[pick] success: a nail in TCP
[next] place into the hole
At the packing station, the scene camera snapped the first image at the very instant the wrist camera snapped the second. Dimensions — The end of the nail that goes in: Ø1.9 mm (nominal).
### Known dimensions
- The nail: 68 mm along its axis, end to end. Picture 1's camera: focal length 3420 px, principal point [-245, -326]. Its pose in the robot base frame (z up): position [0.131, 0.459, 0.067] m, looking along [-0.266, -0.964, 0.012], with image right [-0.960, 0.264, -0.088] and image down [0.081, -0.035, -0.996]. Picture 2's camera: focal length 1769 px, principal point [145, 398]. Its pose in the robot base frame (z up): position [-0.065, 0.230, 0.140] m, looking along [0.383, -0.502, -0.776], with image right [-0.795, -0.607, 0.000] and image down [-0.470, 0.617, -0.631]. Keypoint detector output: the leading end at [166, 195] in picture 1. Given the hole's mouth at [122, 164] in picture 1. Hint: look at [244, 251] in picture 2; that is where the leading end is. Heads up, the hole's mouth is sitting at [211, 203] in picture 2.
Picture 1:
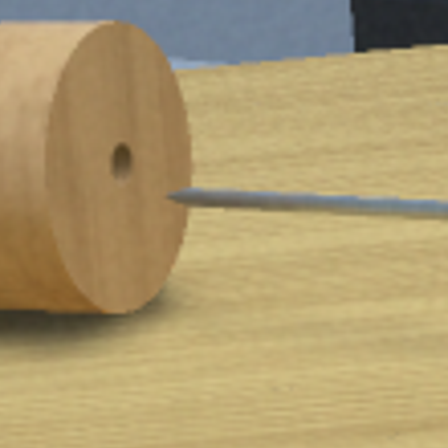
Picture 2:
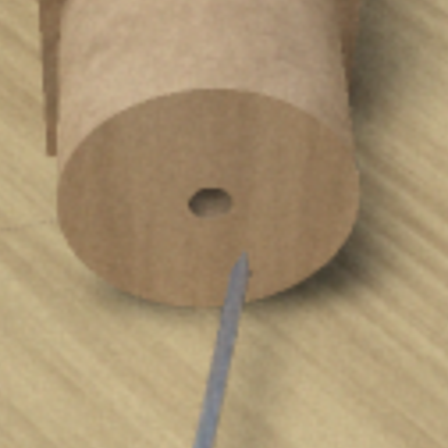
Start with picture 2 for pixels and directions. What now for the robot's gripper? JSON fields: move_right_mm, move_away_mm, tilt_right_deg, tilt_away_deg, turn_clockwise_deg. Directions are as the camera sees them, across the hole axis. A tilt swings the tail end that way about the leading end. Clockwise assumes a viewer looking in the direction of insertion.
{"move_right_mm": -3.0, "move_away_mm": -4.0, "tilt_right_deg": 12, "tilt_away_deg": 1, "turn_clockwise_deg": 0}
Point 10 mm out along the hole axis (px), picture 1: [207, 165]
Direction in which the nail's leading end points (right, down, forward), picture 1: [-0.67, 0.07, 0.74]
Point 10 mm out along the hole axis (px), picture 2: [215, 278]
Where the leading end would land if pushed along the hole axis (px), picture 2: [243, 230]
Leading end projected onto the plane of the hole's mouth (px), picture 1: [141, 195]
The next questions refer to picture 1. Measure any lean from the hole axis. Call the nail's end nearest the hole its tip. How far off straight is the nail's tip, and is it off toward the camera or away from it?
12°, away from the camera
